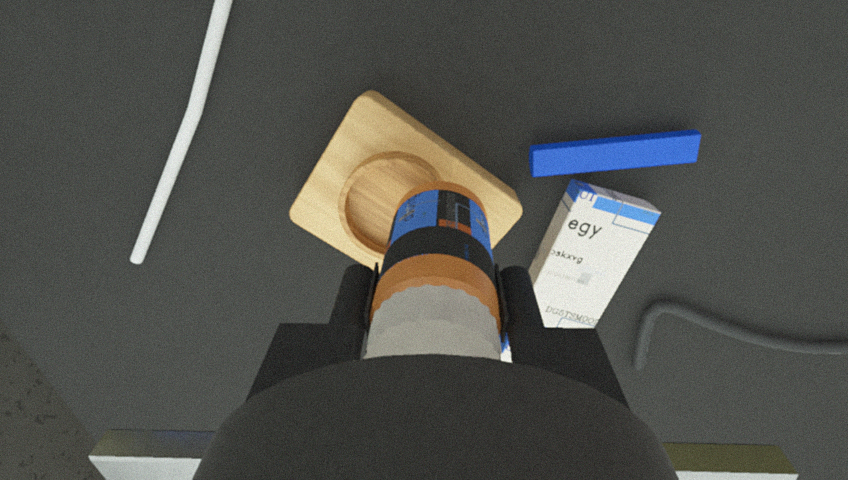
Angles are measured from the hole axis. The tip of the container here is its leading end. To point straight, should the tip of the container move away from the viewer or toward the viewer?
away
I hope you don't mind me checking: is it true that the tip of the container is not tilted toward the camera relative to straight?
No
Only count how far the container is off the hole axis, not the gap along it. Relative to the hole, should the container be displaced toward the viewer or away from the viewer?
Away from the viewer
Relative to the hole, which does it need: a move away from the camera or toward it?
away
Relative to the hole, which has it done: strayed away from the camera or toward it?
toward
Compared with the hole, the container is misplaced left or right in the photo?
Right
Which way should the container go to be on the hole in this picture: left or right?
left
